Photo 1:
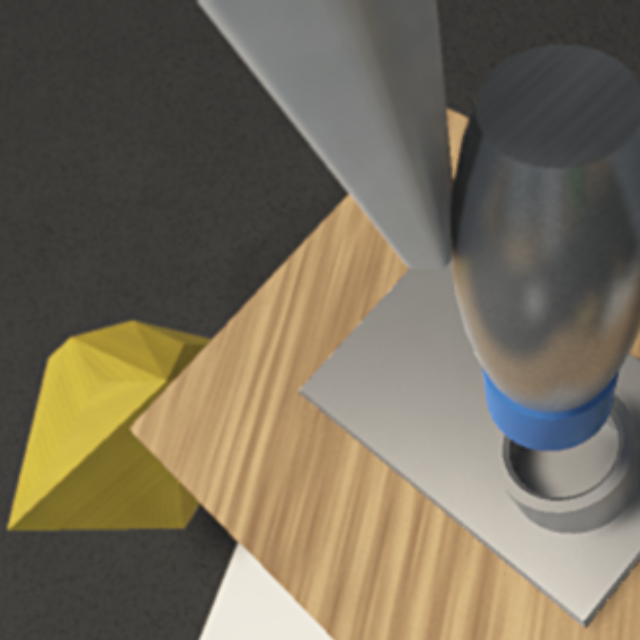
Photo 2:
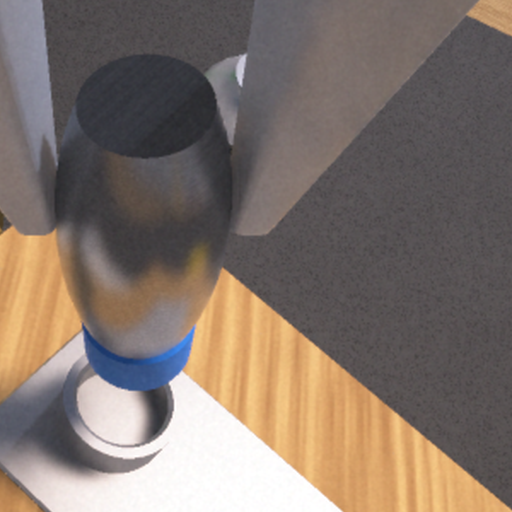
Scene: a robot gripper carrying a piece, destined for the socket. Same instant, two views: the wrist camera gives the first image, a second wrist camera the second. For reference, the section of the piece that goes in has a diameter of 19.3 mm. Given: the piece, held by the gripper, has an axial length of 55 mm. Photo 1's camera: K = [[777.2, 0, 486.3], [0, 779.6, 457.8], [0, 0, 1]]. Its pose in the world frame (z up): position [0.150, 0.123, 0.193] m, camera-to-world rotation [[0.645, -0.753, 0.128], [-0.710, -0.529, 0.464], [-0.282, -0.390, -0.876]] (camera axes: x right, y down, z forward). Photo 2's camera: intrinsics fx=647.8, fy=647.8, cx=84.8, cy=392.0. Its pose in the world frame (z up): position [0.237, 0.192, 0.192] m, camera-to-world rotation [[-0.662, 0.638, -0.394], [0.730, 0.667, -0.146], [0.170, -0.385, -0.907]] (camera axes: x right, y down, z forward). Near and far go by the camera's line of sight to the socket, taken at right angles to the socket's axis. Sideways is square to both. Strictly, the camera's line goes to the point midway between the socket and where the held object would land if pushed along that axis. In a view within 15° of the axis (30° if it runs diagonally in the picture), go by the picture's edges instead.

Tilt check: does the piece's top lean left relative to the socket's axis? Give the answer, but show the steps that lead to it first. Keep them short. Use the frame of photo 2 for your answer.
Tip at [137, 345]
50 mm back along its center line: [144, 138]
If it were straight, that would be at [244, 146]
The difference has a component of 89.8 px left
At about 8.81 px/mm, that's 89.8 / 8.81 = 10.2 mm
Its top leans asin(10.2 / 50) = 12° that way, so its tip points right
So: yes
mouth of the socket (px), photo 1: [561, 442]
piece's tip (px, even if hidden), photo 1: [549, 396]
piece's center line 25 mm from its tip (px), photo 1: [552, 300]
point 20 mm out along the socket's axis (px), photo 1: [536, 390]
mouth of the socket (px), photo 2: [124, 398]
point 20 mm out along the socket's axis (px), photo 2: [148, 357]
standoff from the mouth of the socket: 21.0 mm
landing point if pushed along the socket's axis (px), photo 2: [113, 389]
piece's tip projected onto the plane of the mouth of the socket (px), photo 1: [574, 451]

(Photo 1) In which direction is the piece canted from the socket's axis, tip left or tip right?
left

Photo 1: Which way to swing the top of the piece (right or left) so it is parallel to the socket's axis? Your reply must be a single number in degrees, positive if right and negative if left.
-12
